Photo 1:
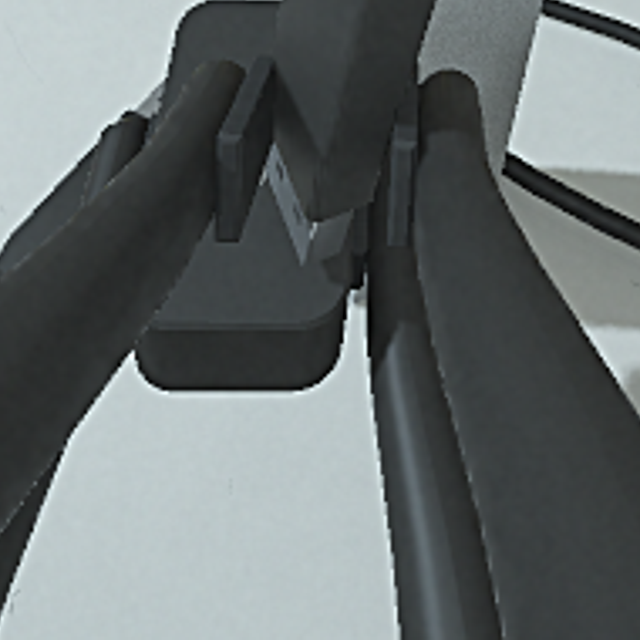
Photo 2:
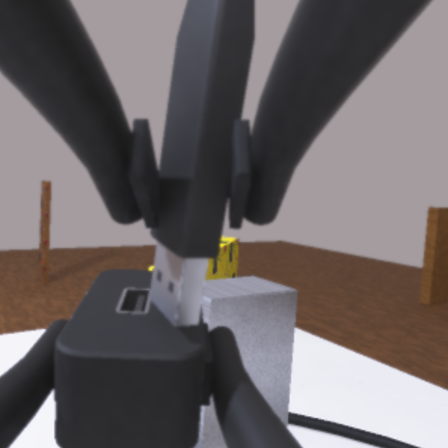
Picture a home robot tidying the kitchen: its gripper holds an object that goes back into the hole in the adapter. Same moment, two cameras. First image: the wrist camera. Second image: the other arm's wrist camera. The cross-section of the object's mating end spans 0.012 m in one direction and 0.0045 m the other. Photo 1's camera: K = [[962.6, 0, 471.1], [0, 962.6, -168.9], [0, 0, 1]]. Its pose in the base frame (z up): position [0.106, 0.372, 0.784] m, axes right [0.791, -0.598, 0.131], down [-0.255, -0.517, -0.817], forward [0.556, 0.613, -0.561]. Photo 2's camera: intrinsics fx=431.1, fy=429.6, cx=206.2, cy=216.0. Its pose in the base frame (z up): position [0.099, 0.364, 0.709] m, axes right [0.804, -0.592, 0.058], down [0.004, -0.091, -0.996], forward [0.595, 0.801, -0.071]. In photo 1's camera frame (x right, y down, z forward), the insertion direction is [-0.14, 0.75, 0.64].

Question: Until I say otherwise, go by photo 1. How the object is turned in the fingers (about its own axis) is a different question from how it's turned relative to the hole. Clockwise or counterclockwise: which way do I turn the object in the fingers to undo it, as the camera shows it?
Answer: clockwise

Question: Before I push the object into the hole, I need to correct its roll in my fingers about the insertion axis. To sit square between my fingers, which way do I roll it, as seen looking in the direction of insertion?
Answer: Clockwise

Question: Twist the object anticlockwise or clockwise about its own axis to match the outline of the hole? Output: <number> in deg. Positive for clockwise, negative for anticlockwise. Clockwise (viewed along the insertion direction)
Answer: +25

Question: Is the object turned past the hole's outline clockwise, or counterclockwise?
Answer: counterclockwise

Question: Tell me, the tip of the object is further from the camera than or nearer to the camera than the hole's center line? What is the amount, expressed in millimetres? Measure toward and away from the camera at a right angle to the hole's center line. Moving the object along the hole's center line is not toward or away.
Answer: nearer, 11.4 mm

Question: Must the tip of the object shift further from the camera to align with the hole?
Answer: yes

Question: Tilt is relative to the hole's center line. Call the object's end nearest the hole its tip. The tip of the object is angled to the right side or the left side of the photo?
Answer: It is angled to the left side.

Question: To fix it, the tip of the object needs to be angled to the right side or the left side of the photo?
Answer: It needs to be angled to the right side.

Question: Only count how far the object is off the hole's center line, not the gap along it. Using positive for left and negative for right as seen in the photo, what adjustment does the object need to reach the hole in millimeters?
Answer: +6.7 mm

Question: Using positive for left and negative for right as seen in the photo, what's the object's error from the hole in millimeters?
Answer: -6.7 mm
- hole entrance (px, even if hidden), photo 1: (244, 133)
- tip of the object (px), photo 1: (302, 210)
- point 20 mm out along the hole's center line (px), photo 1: (243, 30)
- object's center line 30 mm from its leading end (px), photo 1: (340, 50)
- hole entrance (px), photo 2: (135, 300)
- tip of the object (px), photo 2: (172, 311)
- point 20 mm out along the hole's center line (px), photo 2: (139, 202)
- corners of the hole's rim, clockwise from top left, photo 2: (127, 289), (149, 290), (144, 312), (118, 311)
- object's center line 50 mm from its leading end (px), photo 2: (217, 13)
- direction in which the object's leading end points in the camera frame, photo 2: [-0.15, 0.97, 0.18]
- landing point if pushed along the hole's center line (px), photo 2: (171, 324)
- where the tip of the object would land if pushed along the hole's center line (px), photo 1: (301, 221)

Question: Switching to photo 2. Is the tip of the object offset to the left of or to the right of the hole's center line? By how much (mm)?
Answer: right, 7.0 mm

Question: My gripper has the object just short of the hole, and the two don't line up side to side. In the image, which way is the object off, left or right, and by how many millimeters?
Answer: Right, 7.0 mm
